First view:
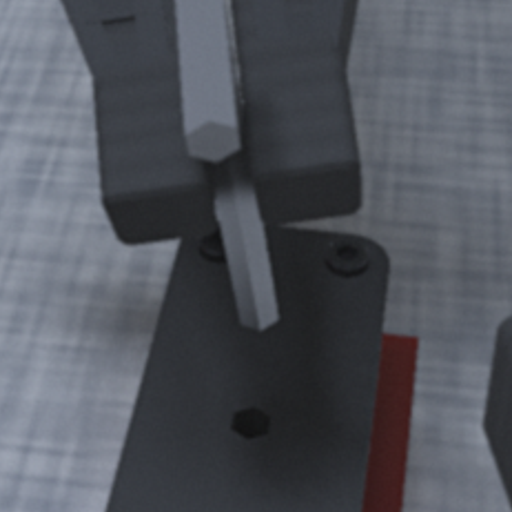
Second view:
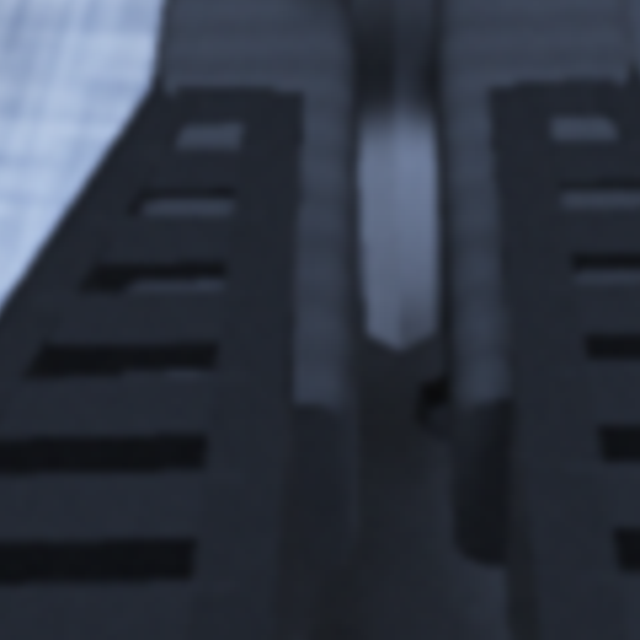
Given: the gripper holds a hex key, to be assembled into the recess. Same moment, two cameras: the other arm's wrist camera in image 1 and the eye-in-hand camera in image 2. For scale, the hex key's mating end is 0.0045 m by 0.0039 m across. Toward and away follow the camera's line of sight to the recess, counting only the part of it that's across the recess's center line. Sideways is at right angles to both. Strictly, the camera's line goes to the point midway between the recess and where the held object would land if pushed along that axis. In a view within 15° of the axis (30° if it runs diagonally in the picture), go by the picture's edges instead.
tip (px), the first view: (259, 314)
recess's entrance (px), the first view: (250, 423)
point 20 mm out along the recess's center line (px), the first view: (253, 300)
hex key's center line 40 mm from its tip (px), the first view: (206, 35)
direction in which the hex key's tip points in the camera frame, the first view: [0.18, 0.59, 0.78]
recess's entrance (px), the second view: (447, 406)
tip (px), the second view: (400, 317)
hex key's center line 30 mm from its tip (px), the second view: (394, 17)
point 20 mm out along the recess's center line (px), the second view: (406, 297)
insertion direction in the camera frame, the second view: [0.15, 0.55, 0.82]
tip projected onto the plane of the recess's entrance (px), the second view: (437, 411)
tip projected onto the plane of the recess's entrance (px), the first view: (256, 421)
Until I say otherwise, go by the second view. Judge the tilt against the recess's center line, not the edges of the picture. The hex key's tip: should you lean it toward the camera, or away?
away
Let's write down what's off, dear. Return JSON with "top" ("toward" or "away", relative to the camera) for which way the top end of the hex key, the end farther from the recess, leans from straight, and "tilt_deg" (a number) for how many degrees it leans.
{"top": "away", "tilt_deg": 4}
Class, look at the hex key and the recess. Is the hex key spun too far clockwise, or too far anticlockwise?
anticlockwise
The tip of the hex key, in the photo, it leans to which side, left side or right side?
left
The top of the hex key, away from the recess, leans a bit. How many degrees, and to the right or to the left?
10° to the right
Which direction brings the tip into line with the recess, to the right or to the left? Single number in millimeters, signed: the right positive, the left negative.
1
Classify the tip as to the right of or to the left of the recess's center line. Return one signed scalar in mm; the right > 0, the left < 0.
-1
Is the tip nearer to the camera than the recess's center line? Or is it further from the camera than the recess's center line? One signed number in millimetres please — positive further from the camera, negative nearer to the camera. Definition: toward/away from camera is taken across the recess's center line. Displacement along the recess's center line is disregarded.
0
